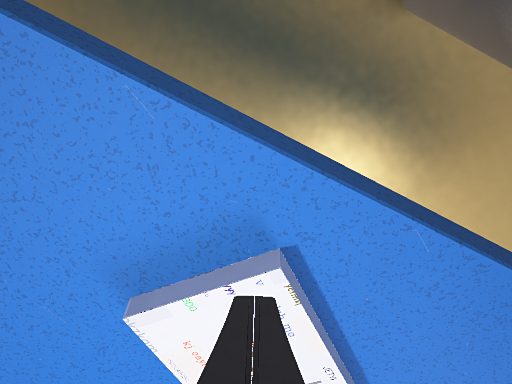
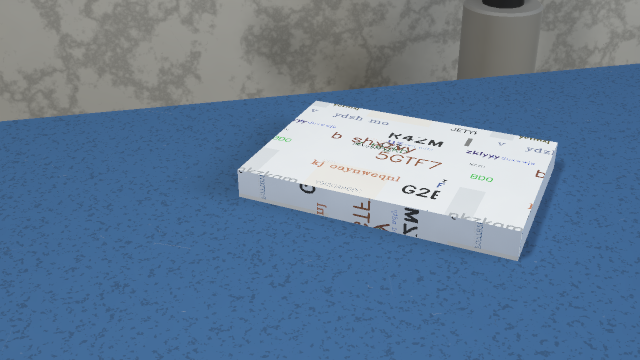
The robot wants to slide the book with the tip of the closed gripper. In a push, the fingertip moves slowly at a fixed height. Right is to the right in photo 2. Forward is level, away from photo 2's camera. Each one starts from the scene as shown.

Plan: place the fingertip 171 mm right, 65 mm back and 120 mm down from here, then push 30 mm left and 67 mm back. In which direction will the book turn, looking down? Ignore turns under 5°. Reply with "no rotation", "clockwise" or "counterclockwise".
no rotation

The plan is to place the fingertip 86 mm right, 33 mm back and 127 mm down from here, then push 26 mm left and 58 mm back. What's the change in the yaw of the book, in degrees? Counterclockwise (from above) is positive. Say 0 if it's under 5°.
16

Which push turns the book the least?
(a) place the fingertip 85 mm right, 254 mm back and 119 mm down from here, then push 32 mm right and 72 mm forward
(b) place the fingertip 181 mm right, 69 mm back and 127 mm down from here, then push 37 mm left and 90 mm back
(a)

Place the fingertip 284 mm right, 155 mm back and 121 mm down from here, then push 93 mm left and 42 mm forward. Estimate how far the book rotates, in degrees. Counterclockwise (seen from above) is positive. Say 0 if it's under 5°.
18

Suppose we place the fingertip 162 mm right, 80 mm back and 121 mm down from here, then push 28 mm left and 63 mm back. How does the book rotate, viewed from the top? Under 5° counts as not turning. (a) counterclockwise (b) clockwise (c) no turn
c

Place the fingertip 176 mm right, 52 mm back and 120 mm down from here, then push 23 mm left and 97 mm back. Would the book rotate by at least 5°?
Yes

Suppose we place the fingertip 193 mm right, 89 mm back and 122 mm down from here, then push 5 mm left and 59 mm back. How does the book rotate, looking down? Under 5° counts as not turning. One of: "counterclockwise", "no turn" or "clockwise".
clockwise
